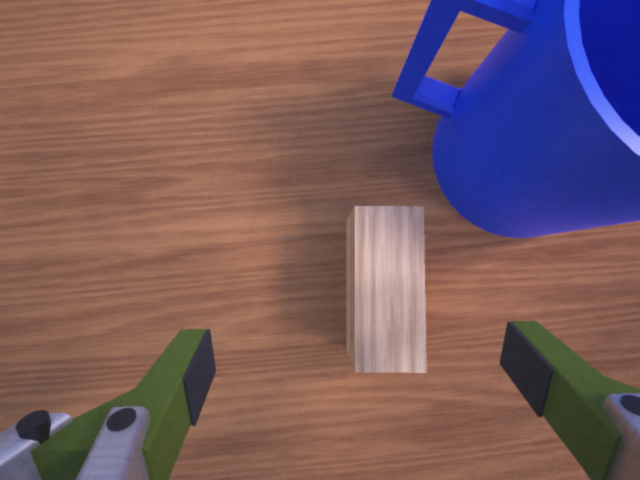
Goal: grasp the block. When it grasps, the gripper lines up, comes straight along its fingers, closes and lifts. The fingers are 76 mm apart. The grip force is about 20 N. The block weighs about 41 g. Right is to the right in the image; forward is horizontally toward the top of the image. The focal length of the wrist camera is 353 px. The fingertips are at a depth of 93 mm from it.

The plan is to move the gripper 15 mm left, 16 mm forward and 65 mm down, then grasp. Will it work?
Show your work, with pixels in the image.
Open fingertips: (224, 281) and (392, 277)
Their height above the table: 15 mm
Way in: a finger hits the block at (425, 329).
Answer: No
